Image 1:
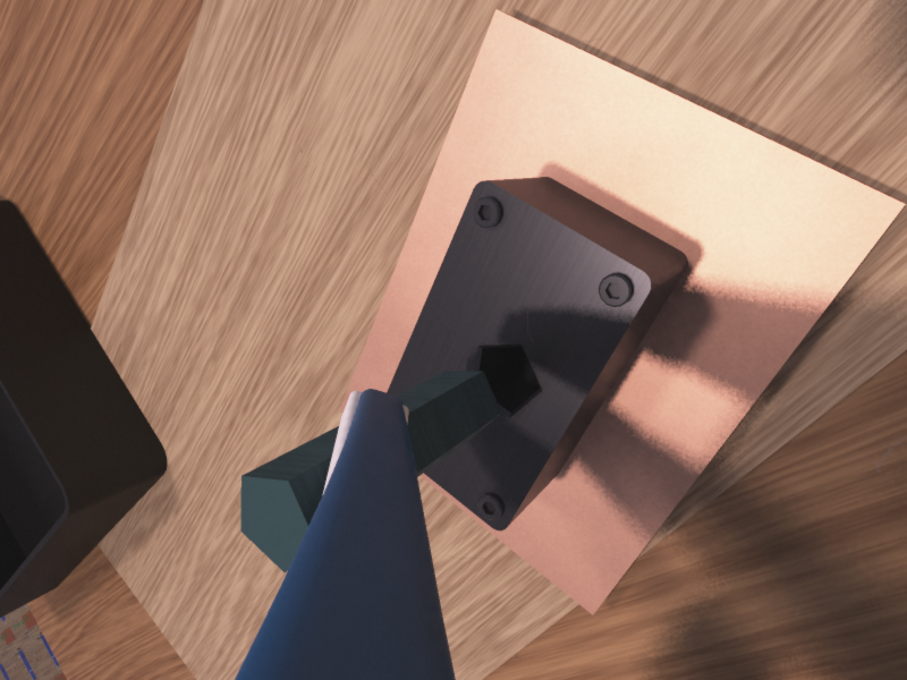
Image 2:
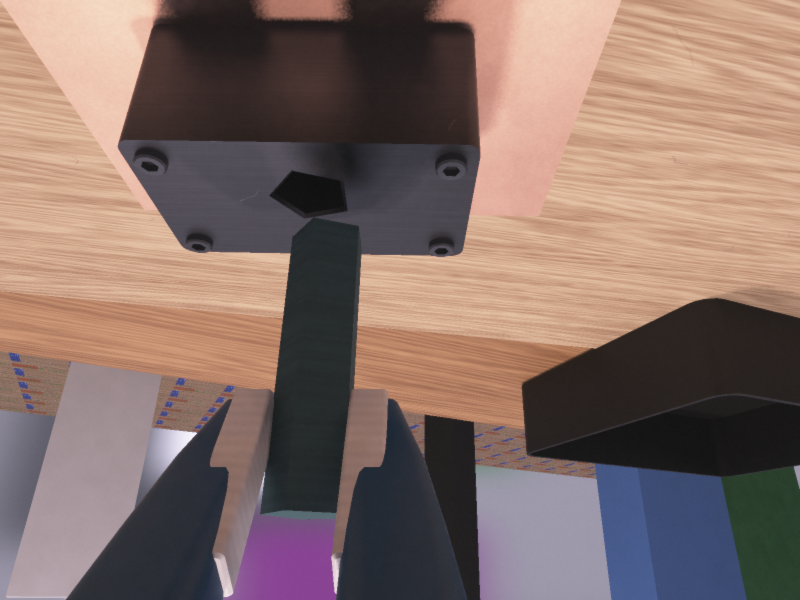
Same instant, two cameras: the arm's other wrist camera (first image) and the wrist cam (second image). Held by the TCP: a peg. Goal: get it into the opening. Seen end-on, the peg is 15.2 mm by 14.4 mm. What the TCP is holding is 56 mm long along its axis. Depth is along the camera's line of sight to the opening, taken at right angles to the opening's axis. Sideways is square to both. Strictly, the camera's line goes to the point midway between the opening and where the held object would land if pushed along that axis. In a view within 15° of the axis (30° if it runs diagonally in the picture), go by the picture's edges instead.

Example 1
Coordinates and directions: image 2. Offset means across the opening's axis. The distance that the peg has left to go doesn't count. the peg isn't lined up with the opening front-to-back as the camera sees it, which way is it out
back, away from the camera

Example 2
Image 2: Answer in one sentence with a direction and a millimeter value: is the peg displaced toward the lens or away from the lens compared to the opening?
It is displaced 1.3 mm away from the lens.

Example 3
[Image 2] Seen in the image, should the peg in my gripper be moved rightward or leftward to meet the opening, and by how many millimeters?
Leftward, 4.7 mm

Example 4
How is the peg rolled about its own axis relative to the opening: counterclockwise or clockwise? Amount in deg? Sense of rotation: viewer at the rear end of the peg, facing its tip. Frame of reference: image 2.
0°
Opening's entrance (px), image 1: [504, 377]
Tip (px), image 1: [468, 400]
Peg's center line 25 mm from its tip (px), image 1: [399, 443]
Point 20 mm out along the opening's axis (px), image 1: [457, 406]
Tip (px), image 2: [329, 237]
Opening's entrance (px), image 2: [311, 196]
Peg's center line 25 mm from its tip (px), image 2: [320, 347]
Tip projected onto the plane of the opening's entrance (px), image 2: [332, 202]
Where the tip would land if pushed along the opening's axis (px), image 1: [488, 388]

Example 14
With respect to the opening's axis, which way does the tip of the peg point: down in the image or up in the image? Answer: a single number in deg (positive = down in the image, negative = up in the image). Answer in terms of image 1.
0
